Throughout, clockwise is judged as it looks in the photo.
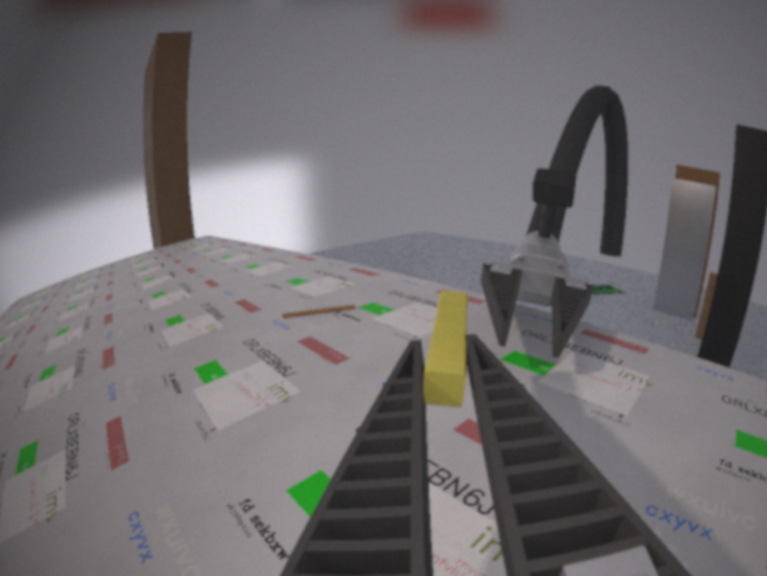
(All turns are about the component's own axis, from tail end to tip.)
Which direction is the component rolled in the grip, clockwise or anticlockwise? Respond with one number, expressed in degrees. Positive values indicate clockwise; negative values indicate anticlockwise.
9.7
